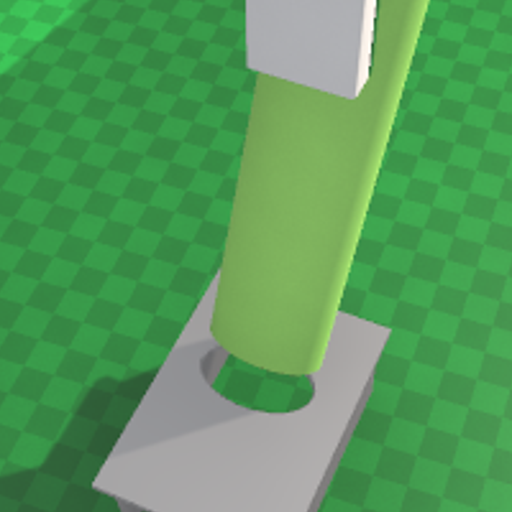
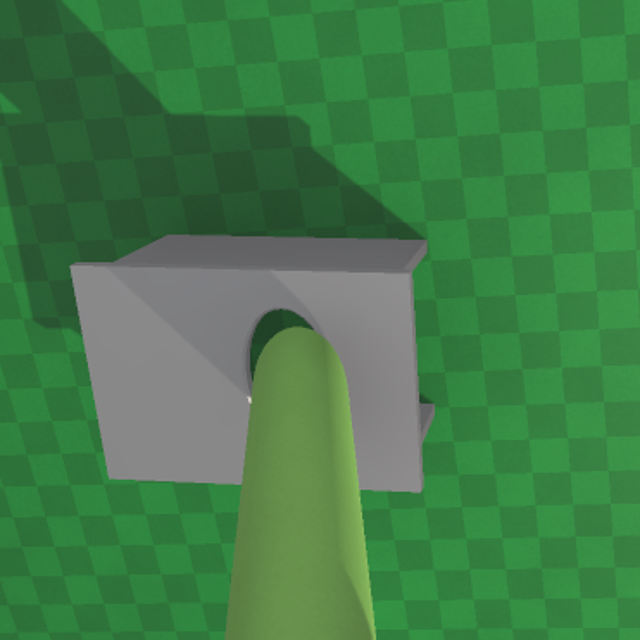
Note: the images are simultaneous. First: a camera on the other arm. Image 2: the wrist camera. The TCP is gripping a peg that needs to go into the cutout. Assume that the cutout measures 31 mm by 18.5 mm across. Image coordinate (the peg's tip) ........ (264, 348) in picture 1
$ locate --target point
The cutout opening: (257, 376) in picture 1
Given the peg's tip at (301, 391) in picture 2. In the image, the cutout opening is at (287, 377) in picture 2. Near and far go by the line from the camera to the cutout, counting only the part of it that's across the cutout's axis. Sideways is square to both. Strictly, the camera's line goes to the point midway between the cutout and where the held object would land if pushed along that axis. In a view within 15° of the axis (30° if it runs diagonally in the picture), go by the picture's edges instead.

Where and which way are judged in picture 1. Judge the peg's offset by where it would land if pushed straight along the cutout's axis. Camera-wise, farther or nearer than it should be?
Farther

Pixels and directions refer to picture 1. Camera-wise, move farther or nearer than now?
Nearer

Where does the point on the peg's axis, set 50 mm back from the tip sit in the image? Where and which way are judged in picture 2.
(302, 570)

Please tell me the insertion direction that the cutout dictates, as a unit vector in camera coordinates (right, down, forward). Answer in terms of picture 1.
[0.02, 0.51, 0.86]

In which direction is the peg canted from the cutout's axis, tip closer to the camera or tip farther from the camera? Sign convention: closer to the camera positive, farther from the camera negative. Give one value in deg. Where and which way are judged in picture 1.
17.7

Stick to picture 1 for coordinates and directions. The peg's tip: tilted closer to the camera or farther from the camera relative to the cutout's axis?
closer

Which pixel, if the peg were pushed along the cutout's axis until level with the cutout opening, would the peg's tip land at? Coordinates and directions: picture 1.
(265, 360)

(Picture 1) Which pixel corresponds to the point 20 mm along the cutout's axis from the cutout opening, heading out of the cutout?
(253, 335)

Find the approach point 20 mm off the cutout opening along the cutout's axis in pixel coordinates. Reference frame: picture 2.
(243, 427)

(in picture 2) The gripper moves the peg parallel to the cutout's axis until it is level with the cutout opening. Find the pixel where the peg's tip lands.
(312, 378)

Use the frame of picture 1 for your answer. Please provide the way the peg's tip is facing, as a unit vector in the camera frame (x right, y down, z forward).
[-0.19, 0.74, 0.64]
